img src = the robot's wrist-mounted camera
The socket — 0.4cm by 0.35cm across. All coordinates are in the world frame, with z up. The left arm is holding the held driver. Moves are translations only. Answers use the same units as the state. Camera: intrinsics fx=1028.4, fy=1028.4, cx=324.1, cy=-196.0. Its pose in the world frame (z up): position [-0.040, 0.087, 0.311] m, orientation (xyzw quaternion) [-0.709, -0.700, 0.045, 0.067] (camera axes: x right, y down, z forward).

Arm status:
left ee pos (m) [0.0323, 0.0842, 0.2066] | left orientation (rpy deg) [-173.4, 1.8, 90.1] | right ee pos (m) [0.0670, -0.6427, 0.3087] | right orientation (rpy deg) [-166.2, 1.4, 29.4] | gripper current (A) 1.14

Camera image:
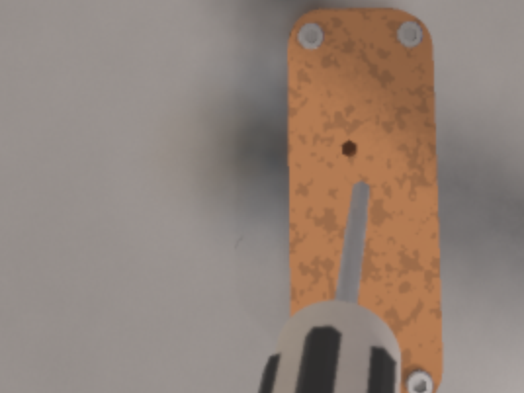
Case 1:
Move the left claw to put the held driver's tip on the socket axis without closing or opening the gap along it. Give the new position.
[0.0321, 0.0842, 0.2066]

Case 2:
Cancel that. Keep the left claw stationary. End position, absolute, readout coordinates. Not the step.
[0.0323, 0.0842, 0.2066]
